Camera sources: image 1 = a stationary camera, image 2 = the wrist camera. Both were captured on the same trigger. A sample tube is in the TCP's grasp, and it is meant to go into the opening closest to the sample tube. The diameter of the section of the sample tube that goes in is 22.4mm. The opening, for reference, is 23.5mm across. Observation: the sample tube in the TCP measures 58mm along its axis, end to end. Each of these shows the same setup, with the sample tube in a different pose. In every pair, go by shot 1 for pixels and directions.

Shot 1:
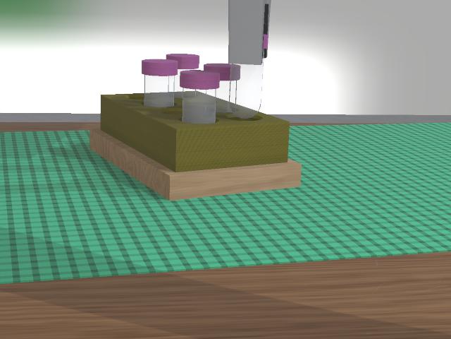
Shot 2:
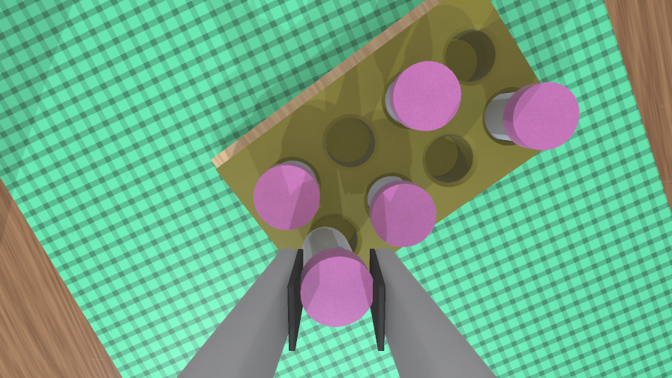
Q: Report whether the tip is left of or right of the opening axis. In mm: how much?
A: Right, 1 mm

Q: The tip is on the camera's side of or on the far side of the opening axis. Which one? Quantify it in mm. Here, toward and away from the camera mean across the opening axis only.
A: Camera's side, 6 mm

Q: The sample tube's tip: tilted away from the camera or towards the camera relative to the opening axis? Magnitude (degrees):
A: Towards, 5 degrees

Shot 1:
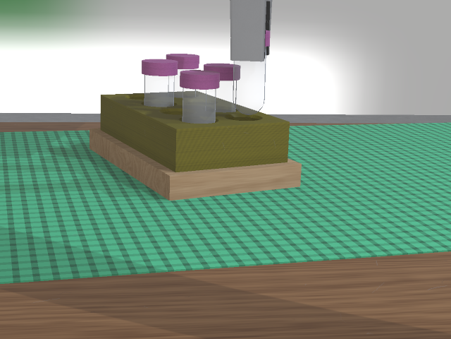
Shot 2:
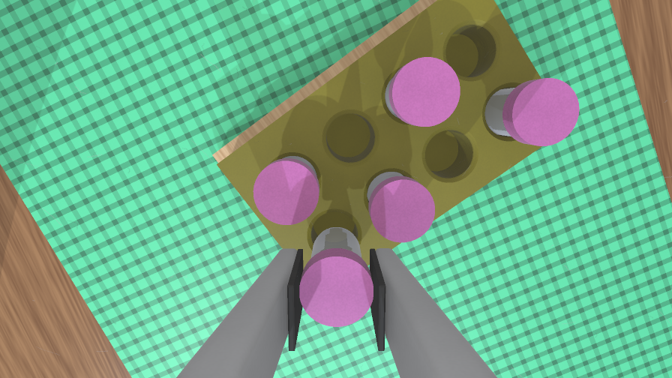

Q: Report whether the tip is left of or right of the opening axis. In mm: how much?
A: Right, 4 mm

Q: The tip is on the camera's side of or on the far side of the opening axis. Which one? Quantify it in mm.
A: Far side, 1 mm

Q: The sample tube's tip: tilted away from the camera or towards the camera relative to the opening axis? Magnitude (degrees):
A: Away, 1 degree

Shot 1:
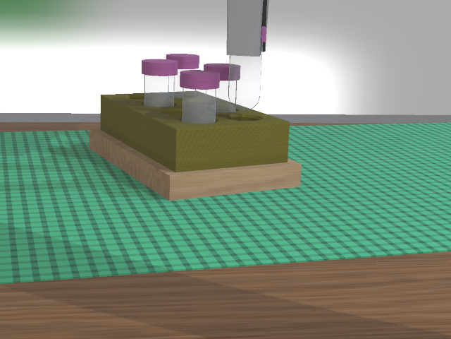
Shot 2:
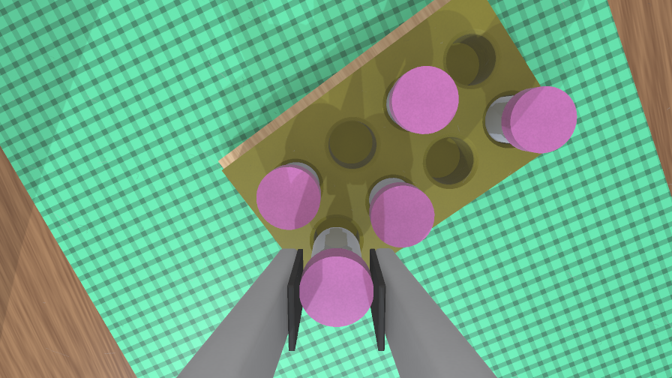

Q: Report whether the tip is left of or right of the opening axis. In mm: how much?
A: 0 mm

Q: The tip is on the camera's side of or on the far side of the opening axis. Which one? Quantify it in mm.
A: 0 mm

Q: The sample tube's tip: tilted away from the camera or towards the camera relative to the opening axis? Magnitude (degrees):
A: 0 degrees
